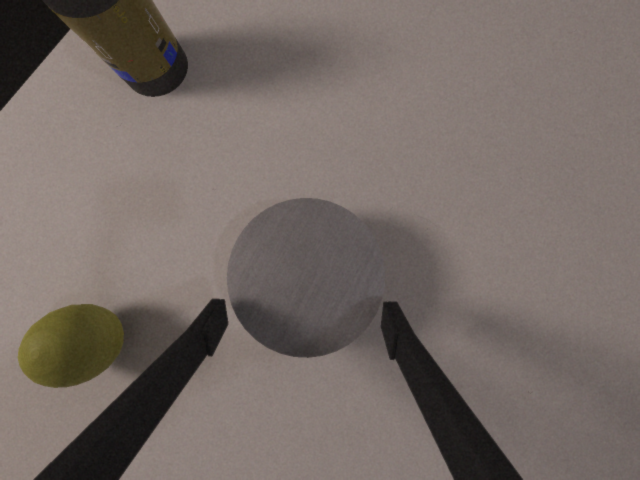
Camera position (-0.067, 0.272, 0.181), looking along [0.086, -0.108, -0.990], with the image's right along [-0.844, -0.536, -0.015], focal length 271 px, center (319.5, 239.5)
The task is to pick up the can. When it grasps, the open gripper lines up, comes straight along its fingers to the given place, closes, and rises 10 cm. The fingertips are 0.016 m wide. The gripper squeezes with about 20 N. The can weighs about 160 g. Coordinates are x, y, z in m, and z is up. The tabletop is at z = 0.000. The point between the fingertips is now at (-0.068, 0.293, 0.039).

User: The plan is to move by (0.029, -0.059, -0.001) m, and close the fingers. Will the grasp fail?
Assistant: Yes.

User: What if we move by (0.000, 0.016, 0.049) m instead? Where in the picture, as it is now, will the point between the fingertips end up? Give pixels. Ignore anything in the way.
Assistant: (267, 373)

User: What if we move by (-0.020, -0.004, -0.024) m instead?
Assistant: (338, 319)

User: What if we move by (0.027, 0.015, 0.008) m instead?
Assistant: (239, 311)

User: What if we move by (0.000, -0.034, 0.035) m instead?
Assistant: (343, 250)

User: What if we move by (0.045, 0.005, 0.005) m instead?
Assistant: (222, 273)

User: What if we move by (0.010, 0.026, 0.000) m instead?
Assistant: (258, 345)
